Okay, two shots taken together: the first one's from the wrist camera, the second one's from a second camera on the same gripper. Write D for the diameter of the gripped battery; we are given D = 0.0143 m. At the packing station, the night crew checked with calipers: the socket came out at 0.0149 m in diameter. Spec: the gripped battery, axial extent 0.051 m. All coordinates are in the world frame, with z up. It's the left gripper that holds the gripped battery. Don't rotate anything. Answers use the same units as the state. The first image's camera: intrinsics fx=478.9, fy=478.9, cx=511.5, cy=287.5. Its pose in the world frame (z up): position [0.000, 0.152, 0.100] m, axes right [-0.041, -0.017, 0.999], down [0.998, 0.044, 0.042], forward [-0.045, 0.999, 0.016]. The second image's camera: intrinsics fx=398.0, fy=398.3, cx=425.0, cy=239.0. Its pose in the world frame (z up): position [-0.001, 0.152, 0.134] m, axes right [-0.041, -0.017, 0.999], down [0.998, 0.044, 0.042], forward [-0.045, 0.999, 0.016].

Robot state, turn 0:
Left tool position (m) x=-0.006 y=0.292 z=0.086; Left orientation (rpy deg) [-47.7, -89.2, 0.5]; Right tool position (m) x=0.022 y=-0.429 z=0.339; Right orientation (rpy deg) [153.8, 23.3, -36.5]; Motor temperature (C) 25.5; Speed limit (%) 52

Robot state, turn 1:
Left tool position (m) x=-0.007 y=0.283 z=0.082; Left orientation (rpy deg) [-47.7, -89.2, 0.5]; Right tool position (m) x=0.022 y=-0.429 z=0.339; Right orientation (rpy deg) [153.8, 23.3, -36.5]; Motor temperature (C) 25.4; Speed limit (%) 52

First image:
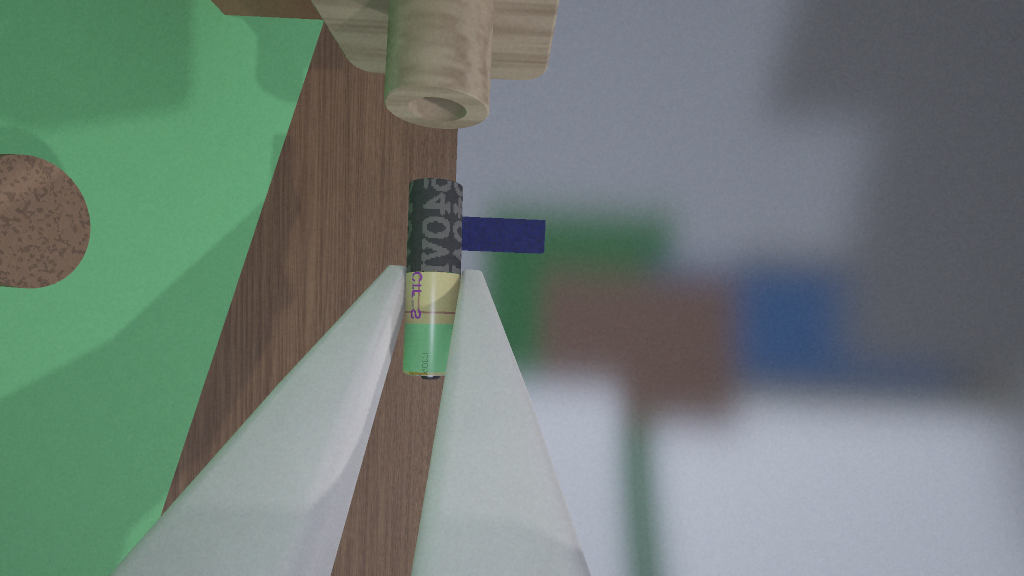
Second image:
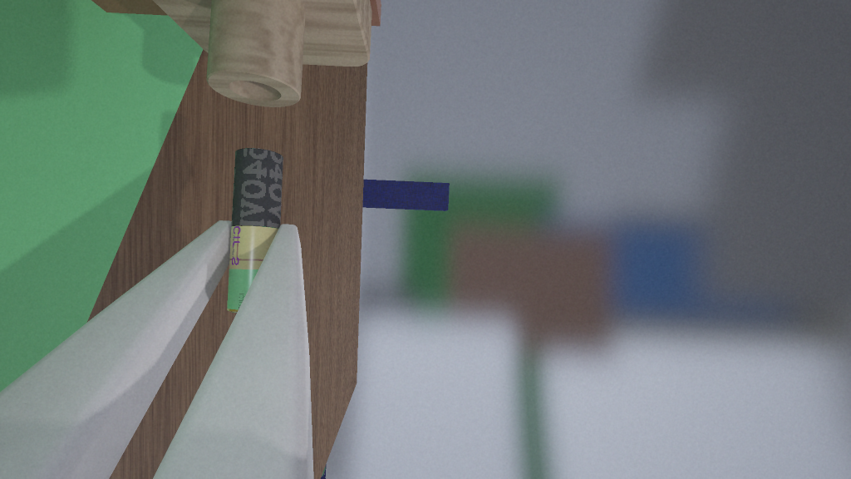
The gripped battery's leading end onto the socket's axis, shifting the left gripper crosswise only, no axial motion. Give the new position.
x=-0.007 y=0.276 z=0.082
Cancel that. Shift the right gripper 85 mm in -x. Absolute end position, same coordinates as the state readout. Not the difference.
x=-0.063 y=-0.429 z=0.339
